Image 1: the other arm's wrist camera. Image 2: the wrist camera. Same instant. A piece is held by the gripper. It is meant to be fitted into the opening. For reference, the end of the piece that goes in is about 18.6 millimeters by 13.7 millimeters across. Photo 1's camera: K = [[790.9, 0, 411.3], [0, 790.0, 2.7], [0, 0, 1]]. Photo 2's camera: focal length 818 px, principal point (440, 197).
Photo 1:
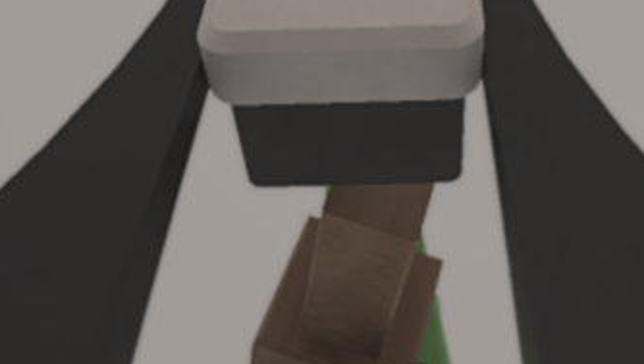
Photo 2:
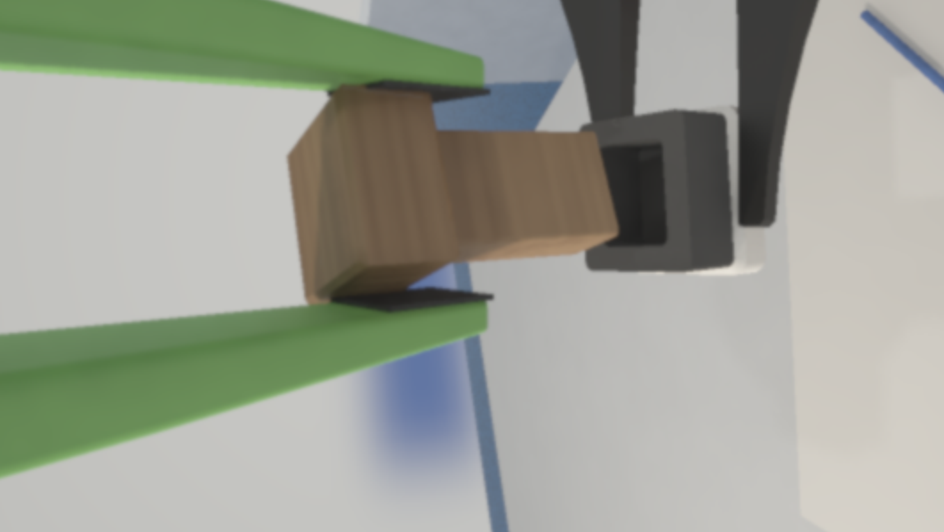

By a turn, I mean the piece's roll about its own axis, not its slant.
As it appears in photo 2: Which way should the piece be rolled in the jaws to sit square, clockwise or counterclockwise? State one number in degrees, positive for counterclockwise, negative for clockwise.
-18

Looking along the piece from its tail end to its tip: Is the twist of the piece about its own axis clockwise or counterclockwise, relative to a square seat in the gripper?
counterclockwise
